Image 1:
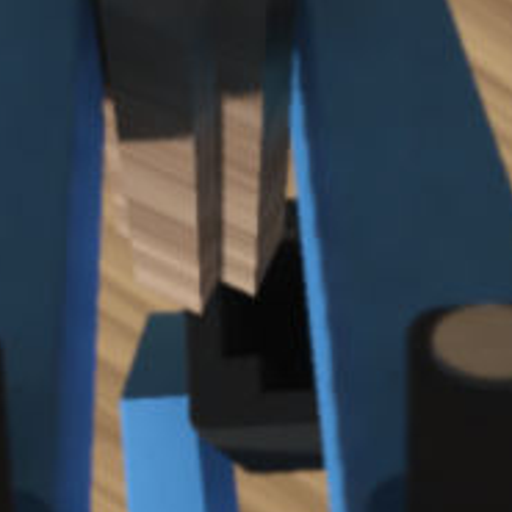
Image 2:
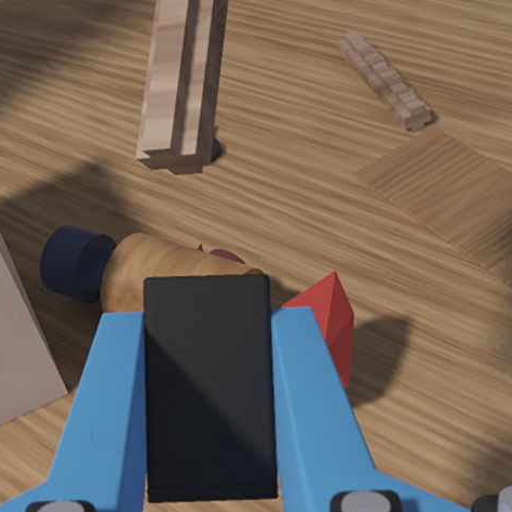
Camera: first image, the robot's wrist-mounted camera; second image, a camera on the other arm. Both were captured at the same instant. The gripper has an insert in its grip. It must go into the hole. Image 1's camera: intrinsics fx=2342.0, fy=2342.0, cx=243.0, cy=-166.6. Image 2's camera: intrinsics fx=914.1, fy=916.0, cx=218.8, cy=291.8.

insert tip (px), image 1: [200, 232]
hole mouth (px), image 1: [298, 310]
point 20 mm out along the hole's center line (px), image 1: [269, 265]
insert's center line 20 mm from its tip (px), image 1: [197, 147]
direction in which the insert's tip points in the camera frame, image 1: [-0.01, 0.44, 0.90]
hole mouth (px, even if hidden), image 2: [206, 284]
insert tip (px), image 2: [172, 162]
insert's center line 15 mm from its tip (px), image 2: [183, 77]
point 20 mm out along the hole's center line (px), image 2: [202, 160]
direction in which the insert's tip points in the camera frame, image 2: [-0.10, 0.97, -0.22]
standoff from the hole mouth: 20.7 mm
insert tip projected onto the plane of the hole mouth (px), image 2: [175, 287]
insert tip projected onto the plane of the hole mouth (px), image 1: [236, 281]
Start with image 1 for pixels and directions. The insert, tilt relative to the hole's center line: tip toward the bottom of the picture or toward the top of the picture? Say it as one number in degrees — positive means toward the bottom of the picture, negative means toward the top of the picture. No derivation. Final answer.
5
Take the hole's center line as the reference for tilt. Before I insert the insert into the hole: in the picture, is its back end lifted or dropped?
Lifted
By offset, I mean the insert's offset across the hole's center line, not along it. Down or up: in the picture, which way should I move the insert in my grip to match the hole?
down
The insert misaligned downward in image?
No
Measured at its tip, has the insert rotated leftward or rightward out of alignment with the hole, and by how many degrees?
Leftward, 8°
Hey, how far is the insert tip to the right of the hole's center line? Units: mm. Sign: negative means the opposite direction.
-5.0
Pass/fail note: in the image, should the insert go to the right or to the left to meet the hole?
To the right
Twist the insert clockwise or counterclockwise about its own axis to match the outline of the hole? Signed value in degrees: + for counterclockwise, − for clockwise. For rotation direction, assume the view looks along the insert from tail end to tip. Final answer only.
27
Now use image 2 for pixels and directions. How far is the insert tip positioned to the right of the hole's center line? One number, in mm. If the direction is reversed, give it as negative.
-4.9
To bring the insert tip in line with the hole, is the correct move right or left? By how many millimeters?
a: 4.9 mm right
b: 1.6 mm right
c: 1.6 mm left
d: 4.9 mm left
a
